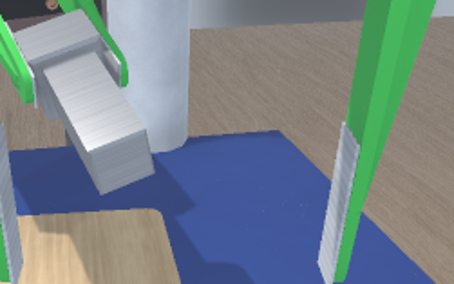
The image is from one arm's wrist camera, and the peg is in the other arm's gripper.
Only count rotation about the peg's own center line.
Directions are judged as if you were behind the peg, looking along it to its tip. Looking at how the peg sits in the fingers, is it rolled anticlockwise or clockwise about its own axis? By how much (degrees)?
Clockwise, 13.4°
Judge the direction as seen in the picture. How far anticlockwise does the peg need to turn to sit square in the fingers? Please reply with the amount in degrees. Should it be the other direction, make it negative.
-13.4
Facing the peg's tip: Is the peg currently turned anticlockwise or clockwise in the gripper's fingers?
Anticlockwise
